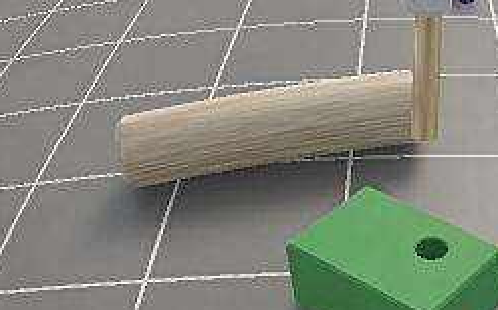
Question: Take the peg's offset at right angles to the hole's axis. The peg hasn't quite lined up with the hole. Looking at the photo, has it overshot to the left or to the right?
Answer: It has overshot to the left.

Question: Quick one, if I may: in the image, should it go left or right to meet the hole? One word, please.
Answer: right

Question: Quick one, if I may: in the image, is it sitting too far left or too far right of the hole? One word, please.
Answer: left

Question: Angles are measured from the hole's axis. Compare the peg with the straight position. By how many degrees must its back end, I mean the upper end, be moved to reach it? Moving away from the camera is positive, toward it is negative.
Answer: -22°

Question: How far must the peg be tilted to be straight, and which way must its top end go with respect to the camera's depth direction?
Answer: 22 degrees, top end toward the camera

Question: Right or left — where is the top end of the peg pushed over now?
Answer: It is pushed over to the right.

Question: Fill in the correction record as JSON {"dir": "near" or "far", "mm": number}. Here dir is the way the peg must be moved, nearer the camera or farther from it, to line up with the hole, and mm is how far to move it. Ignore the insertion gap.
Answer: {"dir": "far", "mm": 3.5}

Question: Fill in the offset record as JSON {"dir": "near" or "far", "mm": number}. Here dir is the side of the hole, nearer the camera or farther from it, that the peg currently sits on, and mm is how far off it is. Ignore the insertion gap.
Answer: {"dir": "near", "mm": 3.5}

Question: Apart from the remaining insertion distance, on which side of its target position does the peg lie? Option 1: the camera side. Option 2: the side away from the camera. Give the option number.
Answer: 1
